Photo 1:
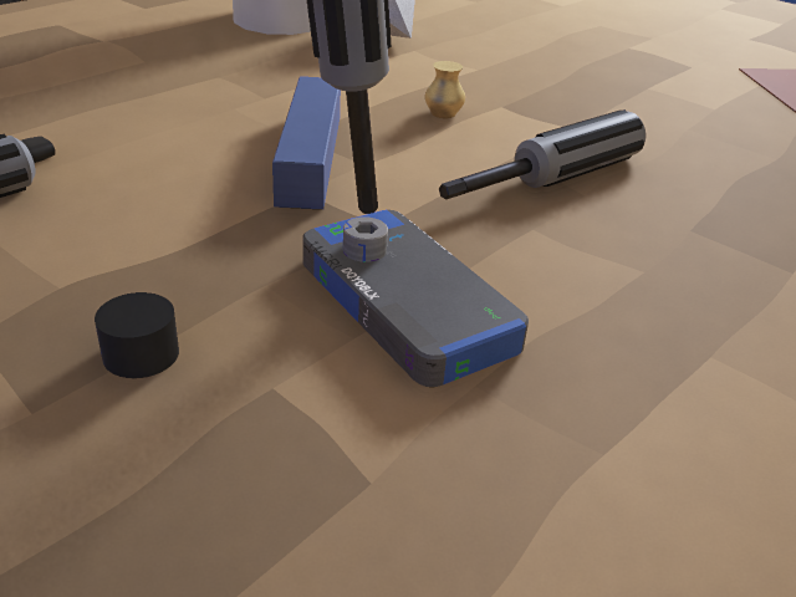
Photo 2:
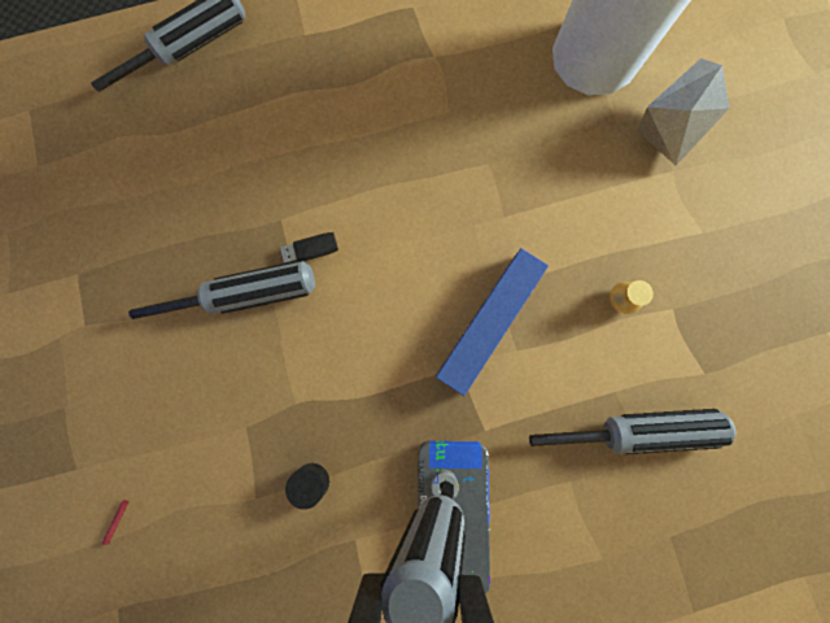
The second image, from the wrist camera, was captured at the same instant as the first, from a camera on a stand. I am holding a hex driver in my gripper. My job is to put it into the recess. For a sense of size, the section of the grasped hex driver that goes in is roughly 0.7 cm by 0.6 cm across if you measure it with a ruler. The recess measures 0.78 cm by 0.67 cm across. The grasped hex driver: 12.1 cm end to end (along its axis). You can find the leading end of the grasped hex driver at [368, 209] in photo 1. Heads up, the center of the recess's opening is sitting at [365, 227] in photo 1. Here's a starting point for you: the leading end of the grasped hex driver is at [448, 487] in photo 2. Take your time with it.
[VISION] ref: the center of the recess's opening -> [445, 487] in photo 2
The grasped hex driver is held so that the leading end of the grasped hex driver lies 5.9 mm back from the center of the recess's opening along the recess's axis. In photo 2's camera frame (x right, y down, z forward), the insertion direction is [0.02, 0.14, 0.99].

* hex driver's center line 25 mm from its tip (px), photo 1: [362, 146]
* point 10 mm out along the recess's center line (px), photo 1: [366, 202]
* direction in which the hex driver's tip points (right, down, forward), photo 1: [0.06, 0.77, 0.63]
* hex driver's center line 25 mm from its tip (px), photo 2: [445, 501]
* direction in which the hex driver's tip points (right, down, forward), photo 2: [0.16, 0.14, 0.98]
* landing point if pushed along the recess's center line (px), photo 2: [448, 484]
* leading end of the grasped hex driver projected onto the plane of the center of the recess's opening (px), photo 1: [368, 224]
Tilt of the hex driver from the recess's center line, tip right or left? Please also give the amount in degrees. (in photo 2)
8 degrees right
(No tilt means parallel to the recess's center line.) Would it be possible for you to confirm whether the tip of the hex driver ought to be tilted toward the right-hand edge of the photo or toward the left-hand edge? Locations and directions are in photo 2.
It ought to be tilted toward the left-hand edge.
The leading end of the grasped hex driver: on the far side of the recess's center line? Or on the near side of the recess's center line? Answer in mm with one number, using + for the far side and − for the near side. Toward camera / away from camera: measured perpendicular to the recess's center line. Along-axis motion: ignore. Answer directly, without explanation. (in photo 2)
-1.2
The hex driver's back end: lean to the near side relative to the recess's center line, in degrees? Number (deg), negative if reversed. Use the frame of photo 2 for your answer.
+2
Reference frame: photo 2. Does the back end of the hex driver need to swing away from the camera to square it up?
Yes
